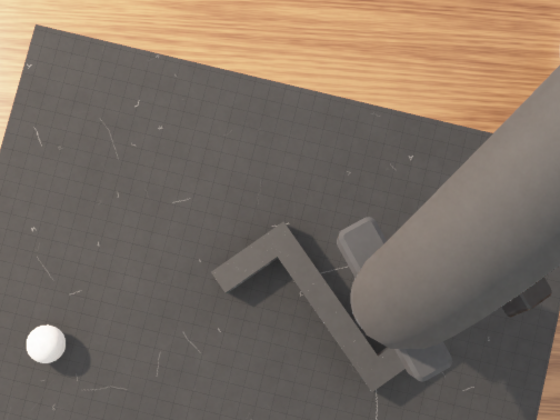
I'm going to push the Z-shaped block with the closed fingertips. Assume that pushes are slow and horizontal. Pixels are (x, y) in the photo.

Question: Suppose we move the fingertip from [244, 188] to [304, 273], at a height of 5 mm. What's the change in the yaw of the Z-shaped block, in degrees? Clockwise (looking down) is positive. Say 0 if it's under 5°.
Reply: 0
